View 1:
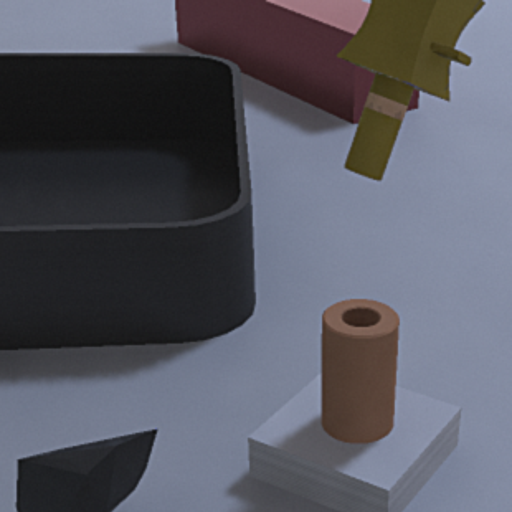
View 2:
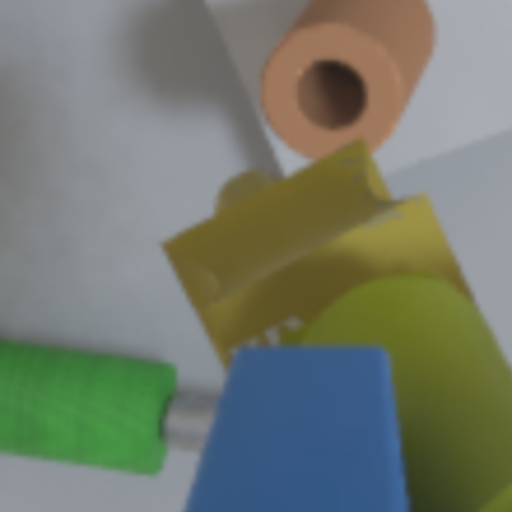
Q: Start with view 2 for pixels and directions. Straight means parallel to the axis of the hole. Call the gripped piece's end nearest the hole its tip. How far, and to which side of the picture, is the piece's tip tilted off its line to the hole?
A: 25.2° to the left

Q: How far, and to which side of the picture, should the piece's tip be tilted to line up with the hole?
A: 25.2° to the right

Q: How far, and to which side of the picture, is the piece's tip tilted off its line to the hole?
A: 25.2° to the left

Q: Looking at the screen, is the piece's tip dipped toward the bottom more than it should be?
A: Yes

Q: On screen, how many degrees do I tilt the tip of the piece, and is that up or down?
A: 3.3°, up

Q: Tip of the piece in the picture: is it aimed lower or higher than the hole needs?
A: lower

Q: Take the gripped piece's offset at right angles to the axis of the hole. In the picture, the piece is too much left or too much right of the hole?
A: Too much left

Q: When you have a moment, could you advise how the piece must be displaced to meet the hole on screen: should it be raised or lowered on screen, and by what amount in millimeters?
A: Raised, 2 mm

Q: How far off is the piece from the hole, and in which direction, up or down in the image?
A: 2 mm down

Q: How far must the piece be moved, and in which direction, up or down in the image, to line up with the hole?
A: 2 mm up
